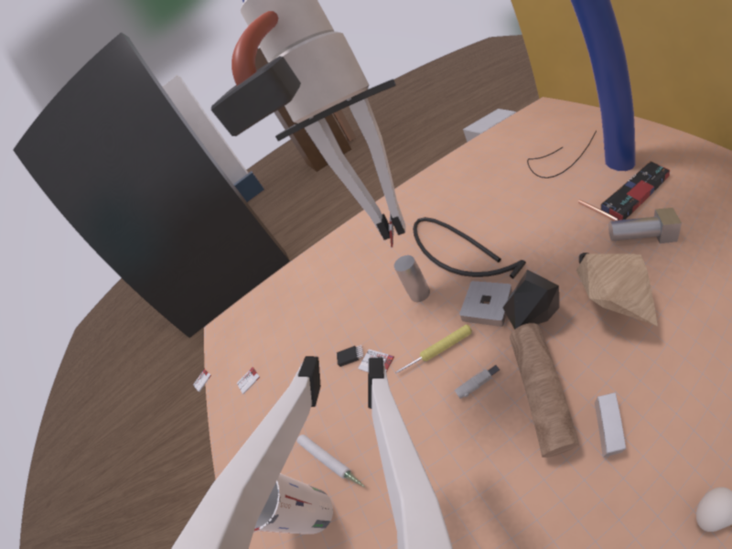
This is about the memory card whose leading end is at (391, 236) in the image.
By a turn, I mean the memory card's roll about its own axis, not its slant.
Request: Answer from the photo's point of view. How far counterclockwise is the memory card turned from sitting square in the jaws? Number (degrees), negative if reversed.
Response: -19

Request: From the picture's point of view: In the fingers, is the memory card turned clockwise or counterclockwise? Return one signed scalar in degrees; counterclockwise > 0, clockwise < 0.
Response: -19

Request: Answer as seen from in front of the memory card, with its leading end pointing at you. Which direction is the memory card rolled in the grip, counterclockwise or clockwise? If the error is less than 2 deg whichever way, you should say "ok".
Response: clockwise

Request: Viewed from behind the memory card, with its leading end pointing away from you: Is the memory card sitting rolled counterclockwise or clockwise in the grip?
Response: counterclockwise
